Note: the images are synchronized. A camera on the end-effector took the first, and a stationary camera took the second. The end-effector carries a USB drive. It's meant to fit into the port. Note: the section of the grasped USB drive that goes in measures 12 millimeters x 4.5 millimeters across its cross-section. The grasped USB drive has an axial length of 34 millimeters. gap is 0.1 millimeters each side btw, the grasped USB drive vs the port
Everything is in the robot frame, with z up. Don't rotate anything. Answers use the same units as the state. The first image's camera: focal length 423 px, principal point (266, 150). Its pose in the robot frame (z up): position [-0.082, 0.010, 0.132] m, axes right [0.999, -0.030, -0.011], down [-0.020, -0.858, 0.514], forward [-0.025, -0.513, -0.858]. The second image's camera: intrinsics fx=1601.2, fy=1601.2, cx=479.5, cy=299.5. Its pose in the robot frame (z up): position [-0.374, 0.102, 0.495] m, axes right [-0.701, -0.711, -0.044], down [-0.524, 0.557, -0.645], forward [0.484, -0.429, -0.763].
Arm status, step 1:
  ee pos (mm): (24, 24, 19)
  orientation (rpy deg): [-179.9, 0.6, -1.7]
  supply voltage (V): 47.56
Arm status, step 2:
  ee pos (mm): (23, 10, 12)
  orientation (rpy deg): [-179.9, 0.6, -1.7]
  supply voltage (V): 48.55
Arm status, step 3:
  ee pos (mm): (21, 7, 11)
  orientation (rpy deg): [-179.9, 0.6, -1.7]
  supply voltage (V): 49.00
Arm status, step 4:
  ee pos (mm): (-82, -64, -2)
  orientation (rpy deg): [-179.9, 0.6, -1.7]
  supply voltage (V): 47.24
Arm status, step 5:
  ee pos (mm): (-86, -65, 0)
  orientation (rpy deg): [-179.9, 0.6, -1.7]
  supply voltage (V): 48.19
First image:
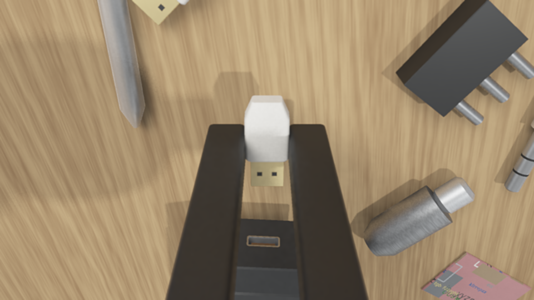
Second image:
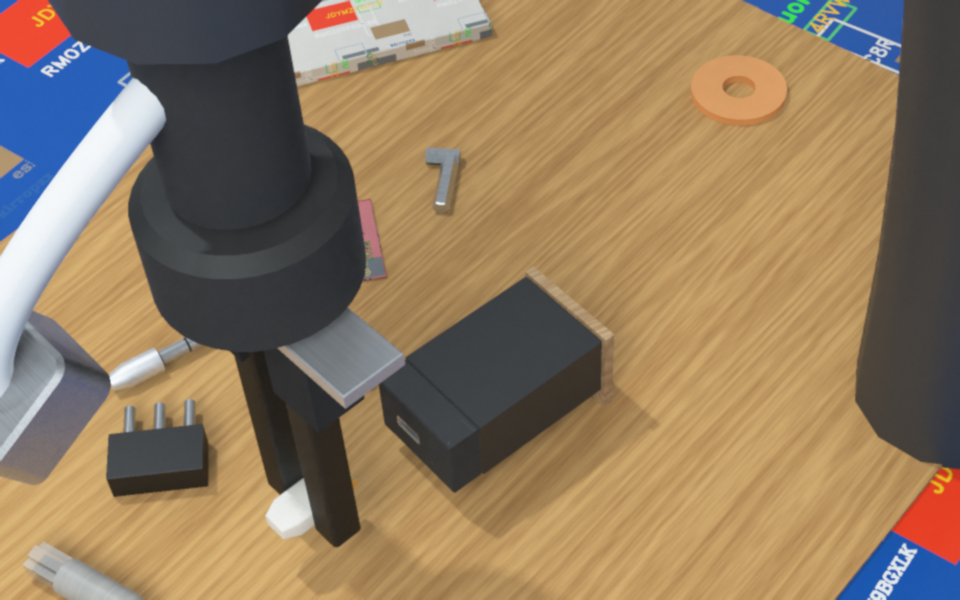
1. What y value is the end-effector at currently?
-65
